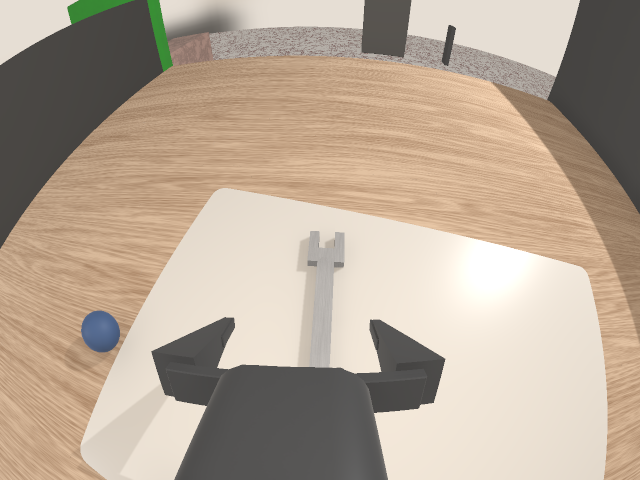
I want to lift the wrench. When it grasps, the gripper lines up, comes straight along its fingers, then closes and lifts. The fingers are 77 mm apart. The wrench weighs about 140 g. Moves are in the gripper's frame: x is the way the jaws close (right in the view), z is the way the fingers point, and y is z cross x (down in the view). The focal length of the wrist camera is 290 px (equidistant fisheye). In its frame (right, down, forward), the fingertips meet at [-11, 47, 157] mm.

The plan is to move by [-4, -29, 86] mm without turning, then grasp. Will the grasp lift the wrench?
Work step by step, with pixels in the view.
Open fingertips: [256, 241] and [349, 241]
Their height above the table: 8 mm
Way in: clear.
The fingers overlap it by 3 mm from their tips.
Width at the pads: 28 mm
Once gripped, the pads press on it about 5° from head-on.
Weight: about 140 g
Center of mass: [322, 312]
The pads can hold that.
Answer: Yes

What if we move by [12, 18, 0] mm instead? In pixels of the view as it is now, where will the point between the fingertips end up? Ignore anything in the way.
[322, 351]
